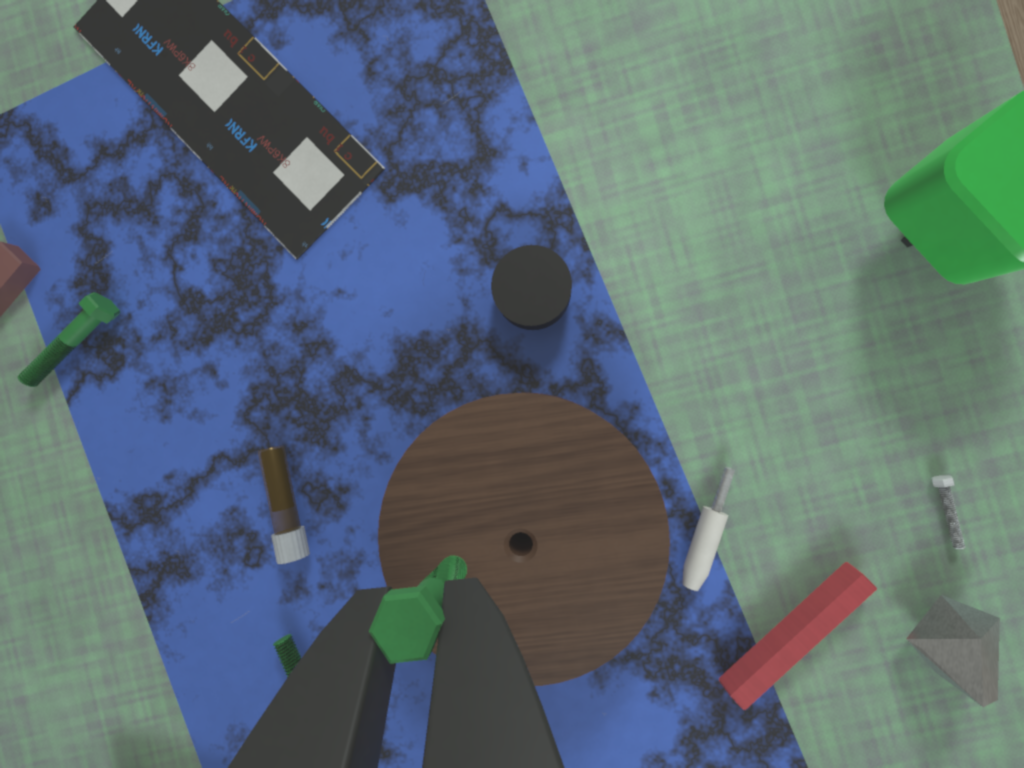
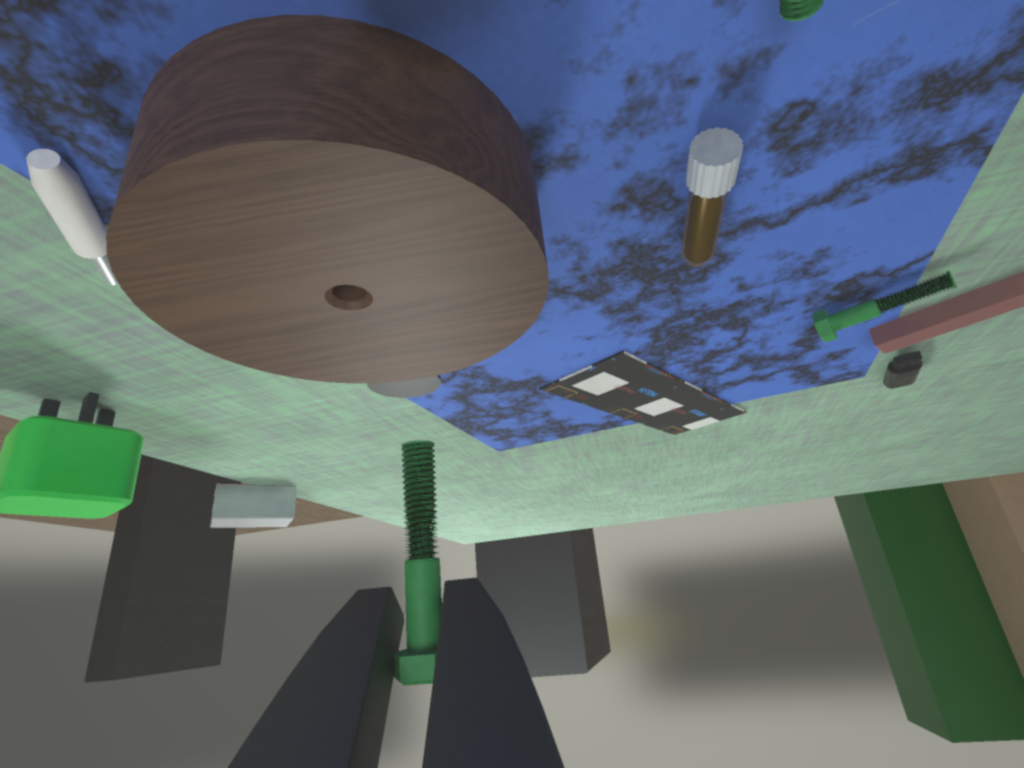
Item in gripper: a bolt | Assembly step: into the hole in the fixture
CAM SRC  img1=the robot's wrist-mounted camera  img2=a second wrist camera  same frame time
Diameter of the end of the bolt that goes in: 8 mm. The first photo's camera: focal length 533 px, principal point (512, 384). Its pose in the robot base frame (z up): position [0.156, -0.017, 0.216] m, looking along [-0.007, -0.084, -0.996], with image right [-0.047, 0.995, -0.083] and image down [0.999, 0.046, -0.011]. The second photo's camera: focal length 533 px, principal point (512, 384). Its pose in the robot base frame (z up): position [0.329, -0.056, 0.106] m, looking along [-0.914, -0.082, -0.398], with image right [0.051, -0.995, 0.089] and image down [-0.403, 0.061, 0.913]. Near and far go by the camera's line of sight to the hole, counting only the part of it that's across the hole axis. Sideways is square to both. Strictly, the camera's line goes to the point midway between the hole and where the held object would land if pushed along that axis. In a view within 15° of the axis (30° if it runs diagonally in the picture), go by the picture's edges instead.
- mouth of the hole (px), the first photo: (520, 545)
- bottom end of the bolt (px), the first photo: (453, 569)
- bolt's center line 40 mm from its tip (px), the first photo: (416, 613)
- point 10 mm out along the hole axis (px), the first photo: (518, 554)
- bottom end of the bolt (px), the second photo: (417, 443)
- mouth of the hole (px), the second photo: (349, 298)
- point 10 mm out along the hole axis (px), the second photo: (347, 332)
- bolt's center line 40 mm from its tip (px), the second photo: (424, 628)
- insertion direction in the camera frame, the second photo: [-0.09, -0.91, 0.40]
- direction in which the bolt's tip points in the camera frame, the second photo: [-0.09, -0.95, 0.30]
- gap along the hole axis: 39.1 mm
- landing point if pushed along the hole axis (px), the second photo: (415, 302)
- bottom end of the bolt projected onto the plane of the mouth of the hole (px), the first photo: (475, 532)

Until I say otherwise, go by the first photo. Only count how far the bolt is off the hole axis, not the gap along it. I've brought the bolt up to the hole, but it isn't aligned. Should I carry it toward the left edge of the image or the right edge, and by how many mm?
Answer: The right edge, 16.6 mm

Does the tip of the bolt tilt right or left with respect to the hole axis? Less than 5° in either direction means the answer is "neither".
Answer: neither

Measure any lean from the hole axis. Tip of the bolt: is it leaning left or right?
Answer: Right.

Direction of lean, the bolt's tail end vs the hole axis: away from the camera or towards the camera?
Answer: towards

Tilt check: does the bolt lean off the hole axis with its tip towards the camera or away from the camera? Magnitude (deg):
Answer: away, 6°

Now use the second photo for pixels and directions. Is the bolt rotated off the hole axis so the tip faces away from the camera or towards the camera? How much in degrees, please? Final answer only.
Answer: towards, 6°

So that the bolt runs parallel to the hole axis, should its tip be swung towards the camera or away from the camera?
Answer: away
